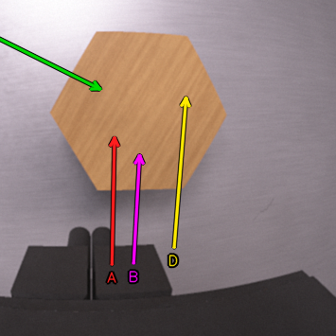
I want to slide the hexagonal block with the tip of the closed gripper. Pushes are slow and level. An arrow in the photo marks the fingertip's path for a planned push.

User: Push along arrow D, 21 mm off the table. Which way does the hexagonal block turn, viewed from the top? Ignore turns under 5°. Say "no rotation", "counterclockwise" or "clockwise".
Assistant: counterclockwise

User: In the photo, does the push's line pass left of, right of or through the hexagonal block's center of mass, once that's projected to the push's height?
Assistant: Right of it

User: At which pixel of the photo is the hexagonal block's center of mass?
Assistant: (136, 110)

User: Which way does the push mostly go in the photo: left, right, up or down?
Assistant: up

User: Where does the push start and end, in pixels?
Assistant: From (174, 247) to (186, 98)
